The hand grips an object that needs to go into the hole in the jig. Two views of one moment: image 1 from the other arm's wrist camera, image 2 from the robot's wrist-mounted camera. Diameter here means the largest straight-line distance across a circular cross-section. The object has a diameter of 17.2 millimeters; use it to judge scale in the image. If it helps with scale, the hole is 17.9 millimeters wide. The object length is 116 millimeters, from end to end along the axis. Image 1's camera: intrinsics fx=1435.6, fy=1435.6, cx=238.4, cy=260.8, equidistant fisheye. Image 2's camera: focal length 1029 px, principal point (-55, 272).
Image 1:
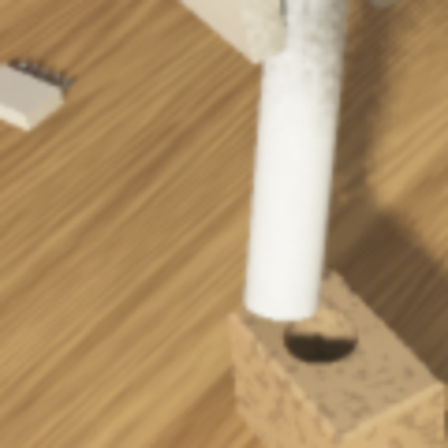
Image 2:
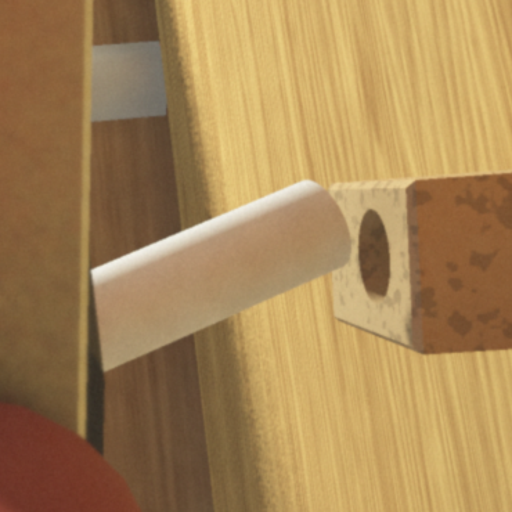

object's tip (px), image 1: (281, 303)
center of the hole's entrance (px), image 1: (320, 336)
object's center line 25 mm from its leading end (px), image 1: (290, 201)
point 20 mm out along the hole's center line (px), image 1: (318, 275)
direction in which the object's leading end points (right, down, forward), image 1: [-0.07, 0.92, 0.39]
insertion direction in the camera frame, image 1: [0.06, 0.72, 0.69]
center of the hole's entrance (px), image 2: (373, 256)
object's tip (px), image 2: (321, 224)
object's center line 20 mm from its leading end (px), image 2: (225, 265)
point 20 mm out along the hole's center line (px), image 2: (264, 264)
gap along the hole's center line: 10.7 mm
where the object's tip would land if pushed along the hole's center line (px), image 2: (381, 220)
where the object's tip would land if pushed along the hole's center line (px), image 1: (283, 335)
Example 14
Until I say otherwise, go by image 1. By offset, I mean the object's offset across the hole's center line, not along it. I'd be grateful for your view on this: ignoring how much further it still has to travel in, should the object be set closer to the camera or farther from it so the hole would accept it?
closer
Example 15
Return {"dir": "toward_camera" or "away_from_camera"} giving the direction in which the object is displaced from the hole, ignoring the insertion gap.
{"dir": "away_from_camera"}
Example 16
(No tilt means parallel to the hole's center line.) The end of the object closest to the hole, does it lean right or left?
It leans left.
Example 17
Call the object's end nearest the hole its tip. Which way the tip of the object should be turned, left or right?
It should be turned to the right.
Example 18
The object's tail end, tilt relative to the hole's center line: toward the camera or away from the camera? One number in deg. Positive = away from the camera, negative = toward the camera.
+21.2
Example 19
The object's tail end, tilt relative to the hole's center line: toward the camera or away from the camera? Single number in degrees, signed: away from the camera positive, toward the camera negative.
+21.2
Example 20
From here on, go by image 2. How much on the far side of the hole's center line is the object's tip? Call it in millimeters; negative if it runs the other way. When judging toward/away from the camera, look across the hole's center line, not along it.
-5.6
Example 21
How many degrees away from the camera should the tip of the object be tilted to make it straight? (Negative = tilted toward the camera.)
-13.4°
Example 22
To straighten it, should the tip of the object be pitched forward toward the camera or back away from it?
The tip should be pitched forward toward the camera.
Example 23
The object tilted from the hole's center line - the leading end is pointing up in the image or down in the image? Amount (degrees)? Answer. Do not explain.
up, 18.2 degrees
